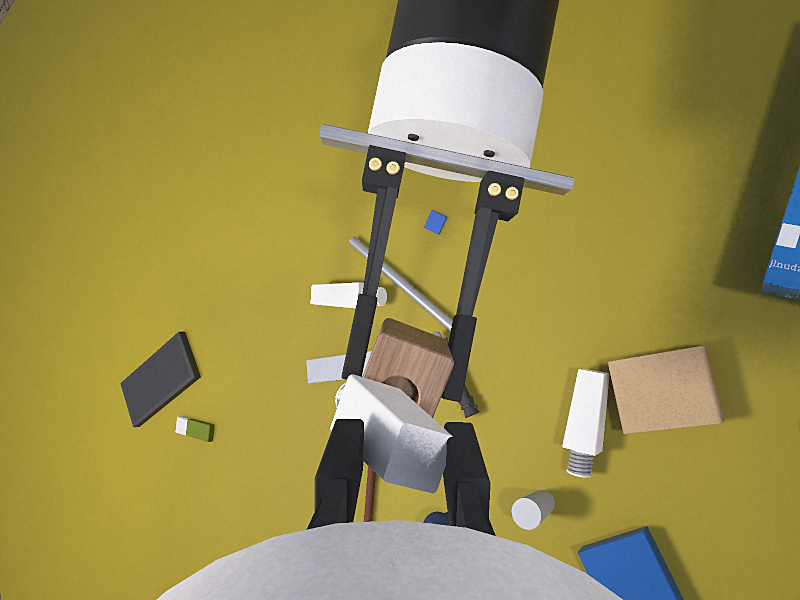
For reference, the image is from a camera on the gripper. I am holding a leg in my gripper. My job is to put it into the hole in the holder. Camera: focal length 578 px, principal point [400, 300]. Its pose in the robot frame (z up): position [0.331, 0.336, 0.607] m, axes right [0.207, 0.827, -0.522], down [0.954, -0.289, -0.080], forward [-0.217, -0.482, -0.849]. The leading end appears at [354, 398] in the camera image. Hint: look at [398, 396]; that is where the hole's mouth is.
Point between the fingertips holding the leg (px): [403, 446]
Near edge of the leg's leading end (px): [358, 380]
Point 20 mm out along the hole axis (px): [397, 411]
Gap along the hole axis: 13.9 mm
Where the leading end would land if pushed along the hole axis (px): [358, 389]
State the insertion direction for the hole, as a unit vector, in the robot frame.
[-0.31, -0.43, -0.85]
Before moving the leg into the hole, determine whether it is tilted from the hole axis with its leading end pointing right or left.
Left
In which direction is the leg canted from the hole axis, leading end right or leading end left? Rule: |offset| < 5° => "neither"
Left
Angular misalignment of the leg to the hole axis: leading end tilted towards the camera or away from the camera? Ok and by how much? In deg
6° away
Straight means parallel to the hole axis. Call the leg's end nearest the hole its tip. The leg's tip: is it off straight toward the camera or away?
Away, by 6°.
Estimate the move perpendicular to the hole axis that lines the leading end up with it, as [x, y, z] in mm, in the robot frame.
[6.2, 12.7, -8.7]
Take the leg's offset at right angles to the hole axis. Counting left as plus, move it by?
-16.6 mm
